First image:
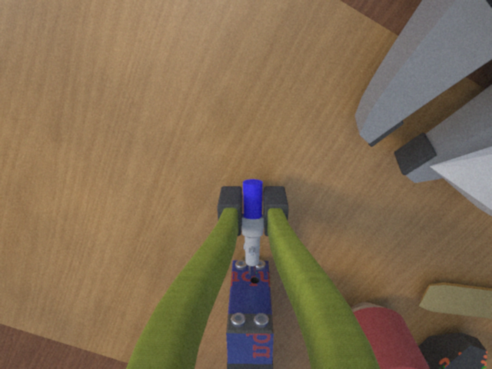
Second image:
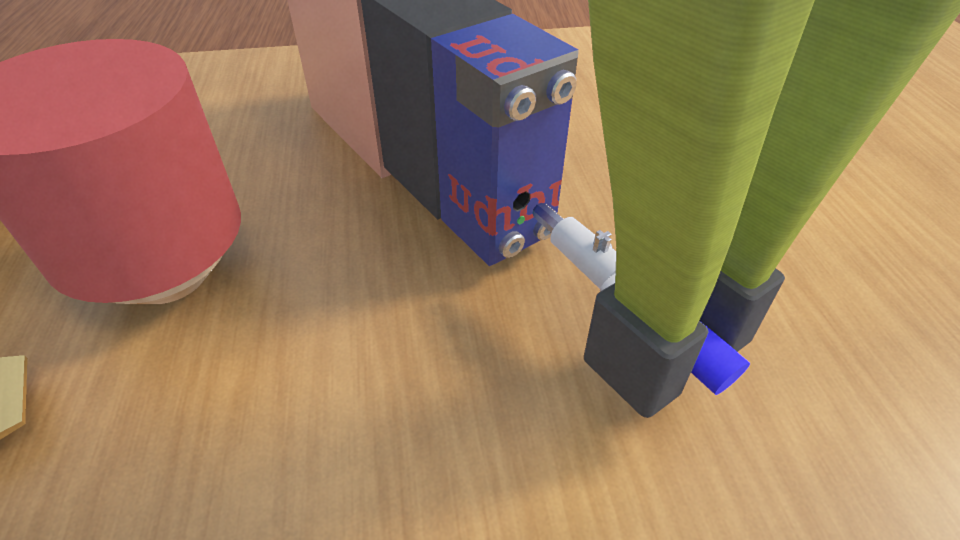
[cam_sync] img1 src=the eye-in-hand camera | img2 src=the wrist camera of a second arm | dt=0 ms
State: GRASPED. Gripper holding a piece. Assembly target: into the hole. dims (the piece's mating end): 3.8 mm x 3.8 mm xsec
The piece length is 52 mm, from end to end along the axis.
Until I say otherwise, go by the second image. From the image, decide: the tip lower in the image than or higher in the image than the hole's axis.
Higher
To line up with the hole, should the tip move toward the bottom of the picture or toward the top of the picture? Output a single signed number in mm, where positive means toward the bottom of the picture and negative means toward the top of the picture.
1.0
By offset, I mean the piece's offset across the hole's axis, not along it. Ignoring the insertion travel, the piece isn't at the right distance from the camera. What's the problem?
It's too far from the camera.
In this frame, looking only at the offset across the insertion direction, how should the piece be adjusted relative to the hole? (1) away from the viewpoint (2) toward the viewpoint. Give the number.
2
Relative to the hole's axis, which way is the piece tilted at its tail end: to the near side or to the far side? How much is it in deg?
1.6 deg to the far side
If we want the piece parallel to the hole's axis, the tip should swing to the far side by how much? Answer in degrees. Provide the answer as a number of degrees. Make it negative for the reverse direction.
1.6
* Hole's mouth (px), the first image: [254, 280]
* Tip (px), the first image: [252, 274]
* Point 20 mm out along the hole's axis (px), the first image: [254, 249]
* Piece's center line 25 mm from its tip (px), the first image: [252, 232]
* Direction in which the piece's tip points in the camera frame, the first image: [0.00, 0.91, 0.41]
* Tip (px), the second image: [537, 208]
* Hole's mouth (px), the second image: [521, 201]
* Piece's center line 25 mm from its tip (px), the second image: [620, 280]
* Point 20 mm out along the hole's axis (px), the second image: [584, 253]
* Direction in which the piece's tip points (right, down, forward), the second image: [-0.58, -0.61, 0.54]
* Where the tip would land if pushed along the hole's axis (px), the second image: [526, 199]
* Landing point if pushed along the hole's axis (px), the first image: [252, 280]
